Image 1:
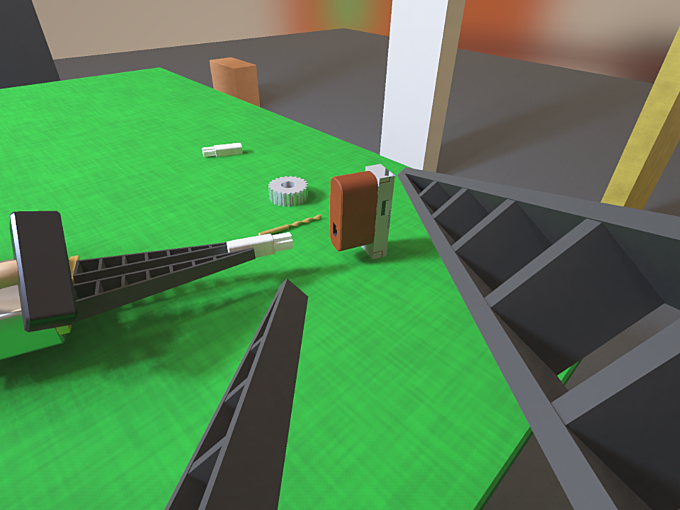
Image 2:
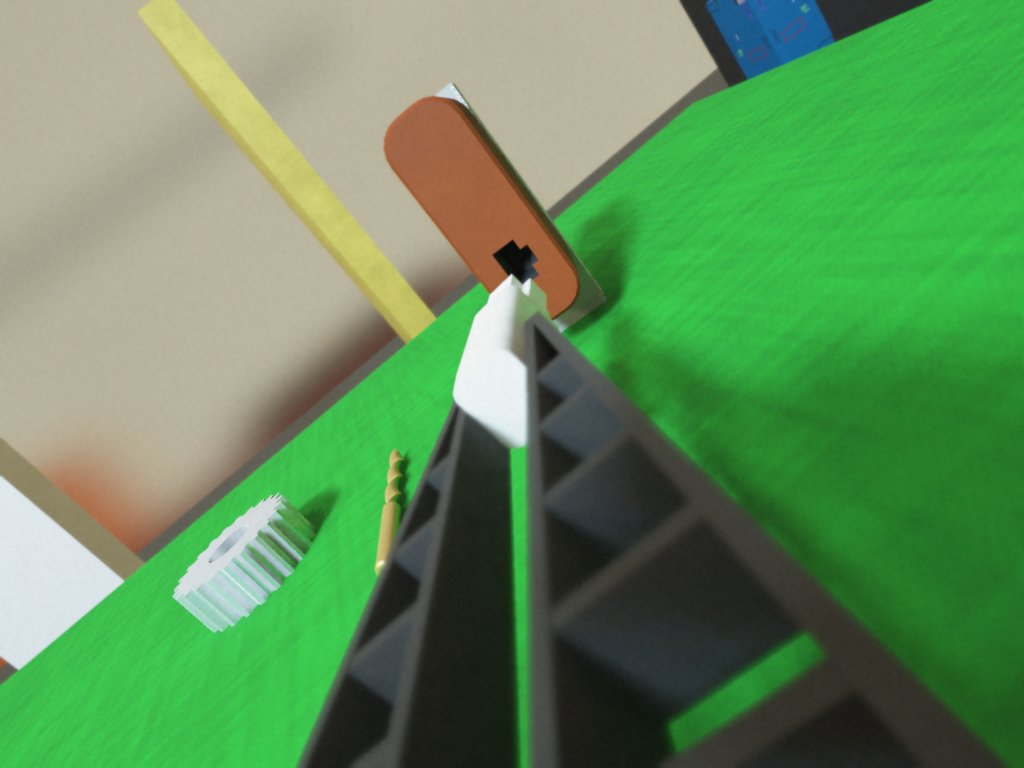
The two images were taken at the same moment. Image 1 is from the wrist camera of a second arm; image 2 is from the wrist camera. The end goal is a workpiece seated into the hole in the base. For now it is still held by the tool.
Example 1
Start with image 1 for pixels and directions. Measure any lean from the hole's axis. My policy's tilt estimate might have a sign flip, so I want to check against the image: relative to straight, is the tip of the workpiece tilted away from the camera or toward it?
The tip is tilted toward the camera.
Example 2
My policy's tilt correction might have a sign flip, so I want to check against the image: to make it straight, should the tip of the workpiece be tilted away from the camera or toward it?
The tip should be tilted away from the camera.
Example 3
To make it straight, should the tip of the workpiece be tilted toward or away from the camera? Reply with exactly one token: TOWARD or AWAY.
AWAY
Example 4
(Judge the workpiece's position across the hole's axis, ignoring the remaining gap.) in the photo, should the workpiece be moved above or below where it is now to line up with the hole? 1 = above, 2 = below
1
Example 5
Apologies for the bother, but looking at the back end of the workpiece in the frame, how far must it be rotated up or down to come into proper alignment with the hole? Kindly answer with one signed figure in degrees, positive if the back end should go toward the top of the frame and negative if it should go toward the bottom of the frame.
-2°
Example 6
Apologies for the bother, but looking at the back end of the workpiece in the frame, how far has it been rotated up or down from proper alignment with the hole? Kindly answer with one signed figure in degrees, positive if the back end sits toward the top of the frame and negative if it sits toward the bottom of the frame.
+2°
